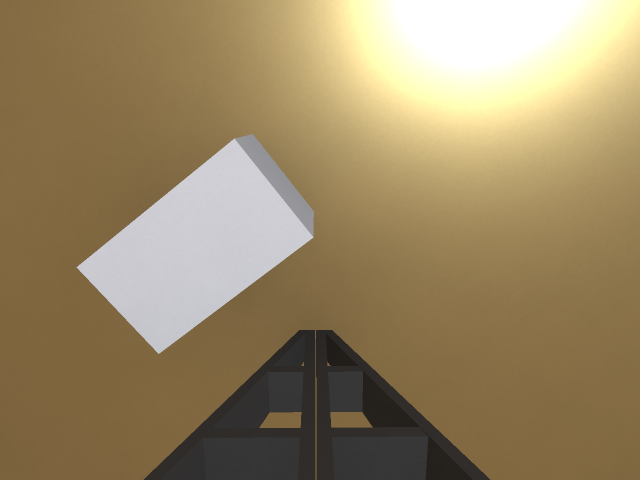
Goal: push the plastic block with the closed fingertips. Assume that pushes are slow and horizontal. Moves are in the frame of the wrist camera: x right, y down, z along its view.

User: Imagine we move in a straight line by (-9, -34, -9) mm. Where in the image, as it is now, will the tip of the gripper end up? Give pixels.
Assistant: (273, 196)

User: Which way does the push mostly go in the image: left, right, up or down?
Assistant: up

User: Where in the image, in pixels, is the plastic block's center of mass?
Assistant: (209, 236)

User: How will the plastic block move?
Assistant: It slides, and turns counterclockwise by about 40° (seen from above).
